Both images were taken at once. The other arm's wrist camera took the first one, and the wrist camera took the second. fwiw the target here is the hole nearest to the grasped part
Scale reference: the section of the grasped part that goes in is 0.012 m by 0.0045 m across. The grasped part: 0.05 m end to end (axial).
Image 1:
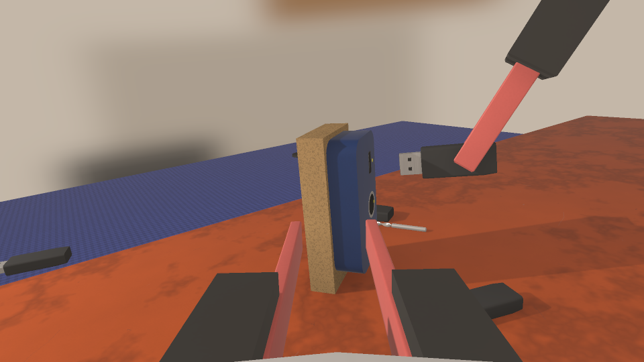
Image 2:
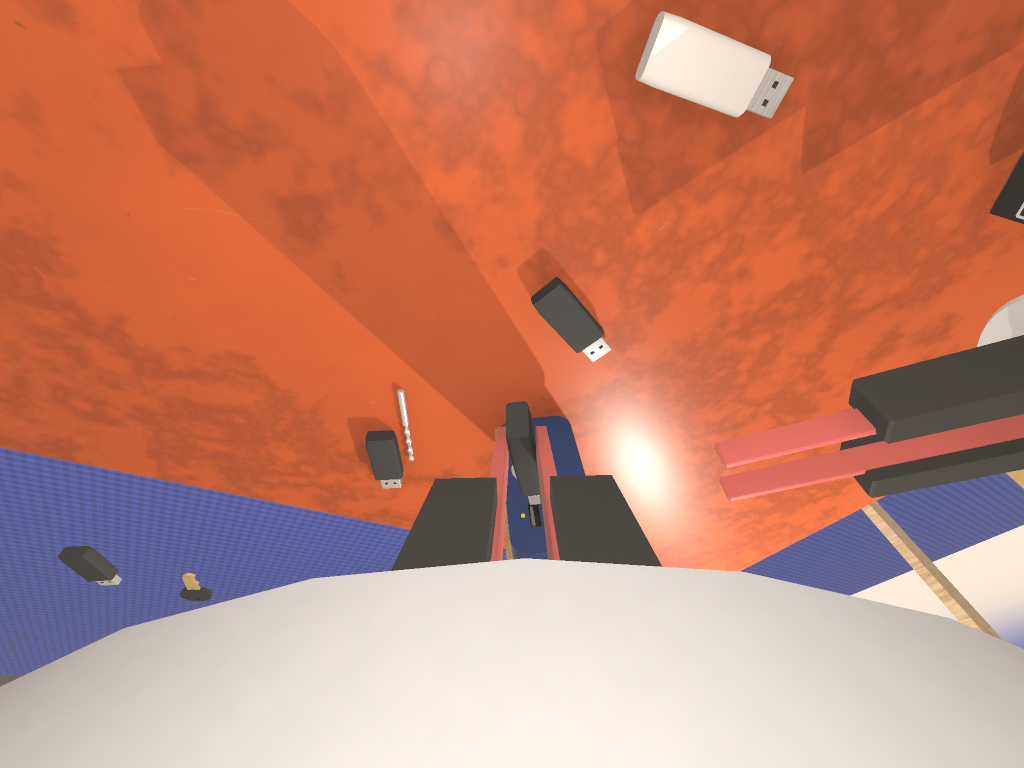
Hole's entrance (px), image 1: [369, 162]
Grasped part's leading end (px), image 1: [399, 164]
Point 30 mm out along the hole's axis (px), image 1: [422, 163]
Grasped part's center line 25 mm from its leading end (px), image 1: [446, 160]
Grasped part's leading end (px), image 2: [534, 491]
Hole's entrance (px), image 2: [534, 514]
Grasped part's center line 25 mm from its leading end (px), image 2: [526, 459]
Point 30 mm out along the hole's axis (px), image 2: [531, 475]
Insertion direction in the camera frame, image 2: [0.07, 0.75, 0.66]
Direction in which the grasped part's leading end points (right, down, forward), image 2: [0.16, 0.69, 0.71]
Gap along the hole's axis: 17 mm
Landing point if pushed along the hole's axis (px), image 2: [535, 513]
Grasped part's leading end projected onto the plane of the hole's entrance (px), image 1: [369, 163]
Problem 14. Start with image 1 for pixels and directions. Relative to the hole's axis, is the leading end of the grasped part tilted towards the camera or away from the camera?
Towards
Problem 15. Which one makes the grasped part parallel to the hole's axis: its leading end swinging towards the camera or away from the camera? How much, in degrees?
4° away
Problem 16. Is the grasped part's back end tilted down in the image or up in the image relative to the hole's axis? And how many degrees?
5° up
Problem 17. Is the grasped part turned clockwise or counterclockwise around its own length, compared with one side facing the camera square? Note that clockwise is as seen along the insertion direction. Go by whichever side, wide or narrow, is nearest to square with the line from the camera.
Counterclockwise
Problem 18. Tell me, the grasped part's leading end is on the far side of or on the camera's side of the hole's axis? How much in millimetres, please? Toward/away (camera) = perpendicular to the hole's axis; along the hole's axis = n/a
1 mm to the camera's side
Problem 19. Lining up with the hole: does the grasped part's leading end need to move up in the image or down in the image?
Up
